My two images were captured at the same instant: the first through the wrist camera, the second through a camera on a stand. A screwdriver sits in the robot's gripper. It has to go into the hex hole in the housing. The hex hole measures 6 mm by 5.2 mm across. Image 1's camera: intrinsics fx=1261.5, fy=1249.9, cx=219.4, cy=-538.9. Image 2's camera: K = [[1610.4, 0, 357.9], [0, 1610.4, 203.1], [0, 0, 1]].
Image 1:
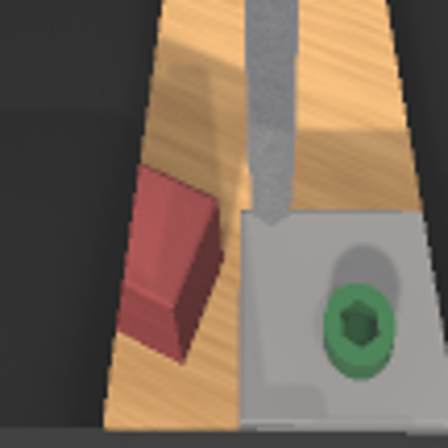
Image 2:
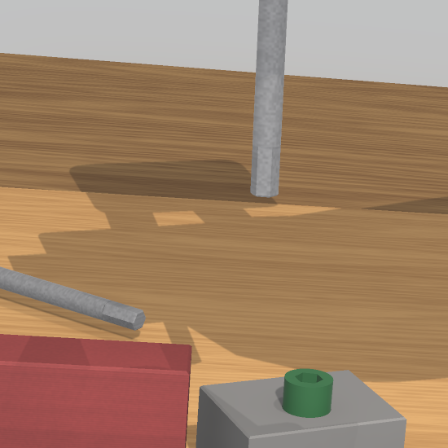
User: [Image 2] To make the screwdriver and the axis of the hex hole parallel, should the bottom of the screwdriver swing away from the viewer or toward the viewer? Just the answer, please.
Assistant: away

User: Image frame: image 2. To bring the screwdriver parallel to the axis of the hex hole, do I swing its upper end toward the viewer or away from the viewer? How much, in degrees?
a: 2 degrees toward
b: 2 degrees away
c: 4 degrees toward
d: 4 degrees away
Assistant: c

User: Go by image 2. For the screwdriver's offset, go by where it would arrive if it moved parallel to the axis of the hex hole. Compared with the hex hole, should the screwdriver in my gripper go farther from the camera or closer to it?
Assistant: It should go farther from the camera.

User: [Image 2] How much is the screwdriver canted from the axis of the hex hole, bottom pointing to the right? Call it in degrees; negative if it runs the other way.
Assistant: 1

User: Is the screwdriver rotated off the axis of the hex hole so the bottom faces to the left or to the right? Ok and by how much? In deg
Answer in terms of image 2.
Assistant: 1 degree right

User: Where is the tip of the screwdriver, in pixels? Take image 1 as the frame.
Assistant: [271, 203]

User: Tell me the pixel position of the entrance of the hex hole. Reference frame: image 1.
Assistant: [359, 323]

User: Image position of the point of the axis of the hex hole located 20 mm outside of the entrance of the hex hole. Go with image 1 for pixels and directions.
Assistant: [365, 276]

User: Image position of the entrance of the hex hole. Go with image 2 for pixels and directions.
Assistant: [308, 377]

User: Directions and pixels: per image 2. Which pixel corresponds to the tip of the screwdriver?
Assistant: [264, 195]

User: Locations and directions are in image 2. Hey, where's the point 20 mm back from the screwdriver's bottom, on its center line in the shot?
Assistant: [269, 94]

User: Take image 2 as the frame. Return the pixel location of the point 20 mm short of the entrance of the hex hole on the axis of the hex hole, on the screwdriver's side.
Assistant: [316, 286]

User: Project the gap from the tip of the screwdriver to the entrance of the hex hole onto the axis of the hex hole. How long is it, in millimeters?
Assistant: 39 mm

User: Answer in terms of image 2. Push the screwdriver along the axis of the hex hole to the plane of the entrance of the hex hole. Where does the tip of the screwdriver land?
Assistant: [250, 380]

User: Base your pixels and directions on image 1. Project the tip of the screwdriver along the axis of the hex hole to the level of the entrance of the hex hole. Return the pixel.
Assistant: [273, 306]

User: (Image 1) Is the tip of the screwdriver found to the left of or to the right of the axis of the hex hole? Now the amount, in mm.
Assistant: 12 mm left

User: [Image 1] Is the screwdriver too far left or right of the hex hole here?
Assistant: left
